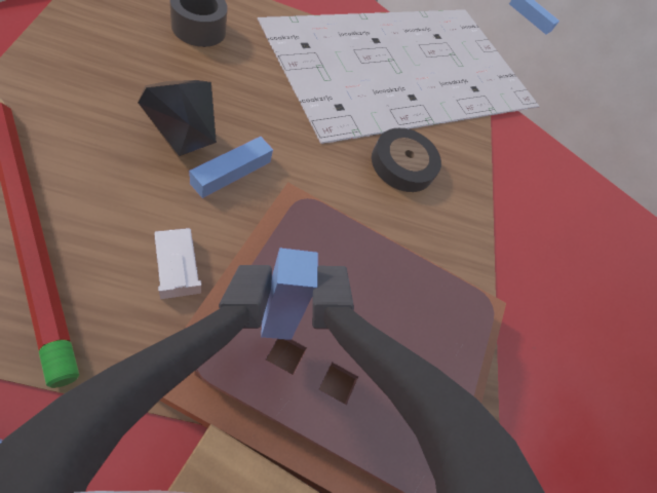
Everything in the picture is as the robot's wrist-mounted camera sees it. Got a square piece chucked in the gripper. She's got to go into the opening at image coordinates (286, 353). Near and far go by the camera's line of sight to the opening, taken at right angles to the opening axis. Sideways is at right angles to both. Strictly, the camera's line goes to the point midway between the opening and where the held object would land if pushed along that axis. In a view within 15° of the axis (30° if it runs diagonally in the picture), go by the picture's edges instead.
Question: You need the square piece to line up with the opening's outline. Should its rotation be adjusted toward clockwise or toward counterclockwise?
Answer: It should be adjusted toward clockwise.

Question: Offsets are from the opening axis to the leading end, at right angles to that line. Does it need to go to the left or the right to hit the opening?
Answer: right

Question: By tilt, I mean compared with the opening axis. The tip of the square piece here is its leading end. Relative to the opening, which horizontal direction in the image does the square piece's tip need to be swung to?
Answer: Left

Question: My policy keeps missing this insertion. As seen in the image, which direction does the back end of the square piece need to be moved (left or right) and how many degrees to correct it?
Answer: Right, 2 degrees

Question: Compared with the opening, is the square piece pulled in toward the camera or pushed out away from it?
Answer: Pushed out
